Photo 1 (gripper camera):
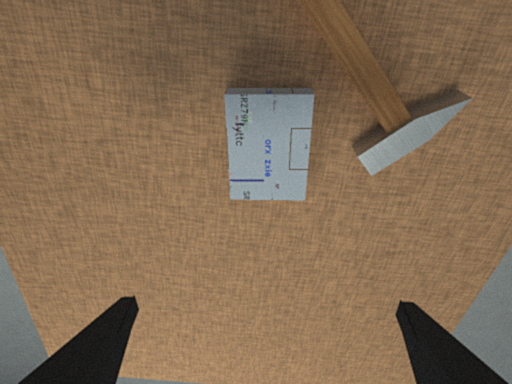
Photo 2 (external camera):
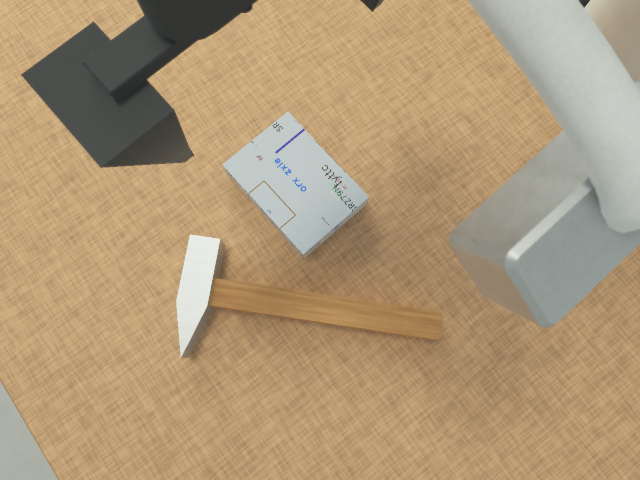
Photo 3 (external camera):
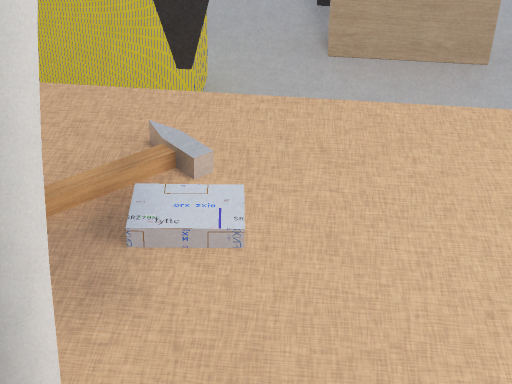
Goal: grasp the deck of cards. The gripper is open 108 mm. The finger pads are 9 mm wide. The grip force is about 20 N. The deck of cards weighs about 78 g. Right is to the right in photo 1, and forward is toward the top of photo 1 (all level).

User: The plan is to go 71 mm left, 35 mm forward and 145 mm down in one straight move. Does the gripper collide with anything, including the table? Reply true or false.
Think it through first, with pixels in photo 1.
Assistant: Path of the gripper's tip: [265, 304] to [171, 109]
Height above the table: 157 mm to 12 mm
After 160 mm, a finger hits the deck of cards at [248, 119].
Answer: true
